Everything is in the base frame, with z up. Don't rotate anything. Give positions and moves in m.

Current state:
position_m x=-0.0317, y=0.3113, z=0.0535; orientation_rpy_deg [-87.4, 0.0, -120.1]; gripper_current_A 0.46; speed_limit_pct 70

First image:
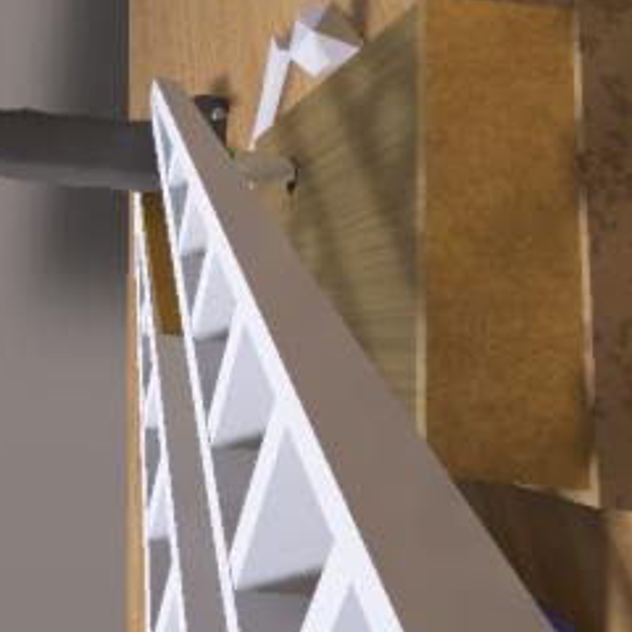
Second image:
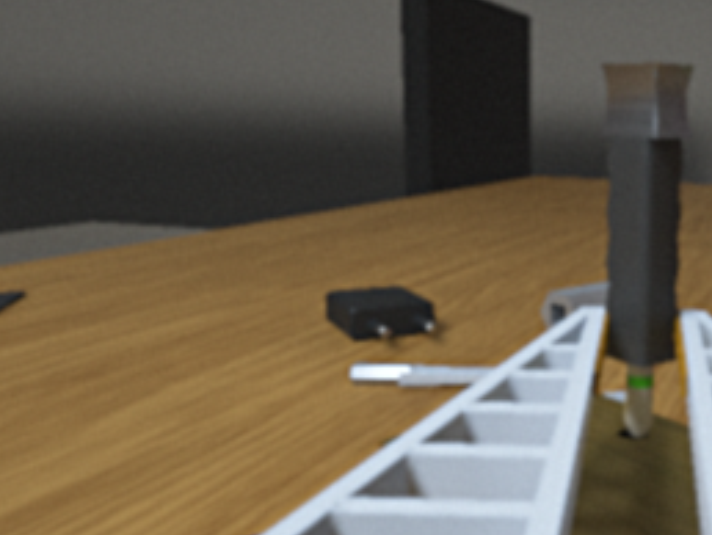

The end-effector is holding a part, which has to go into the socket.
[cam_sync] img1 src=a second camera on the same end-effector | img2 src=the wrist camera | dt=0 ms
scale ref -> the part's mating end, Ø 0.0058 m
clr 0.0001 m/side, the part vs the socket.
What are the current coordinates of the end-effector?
x=-0.0317, y=0.3113, z=0.0535
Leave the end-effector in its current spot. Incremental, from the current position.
x=0.0000, y=0.0000, z=0.0000
